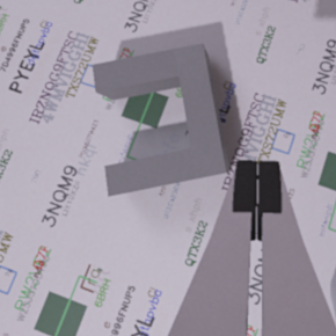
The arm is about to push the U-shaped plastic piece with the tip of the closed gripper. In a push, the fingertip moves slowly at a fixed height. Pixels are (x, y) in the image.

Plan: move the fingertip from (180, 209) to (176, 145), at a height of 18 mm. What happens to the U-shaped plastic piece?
It slides along with almost no turn.
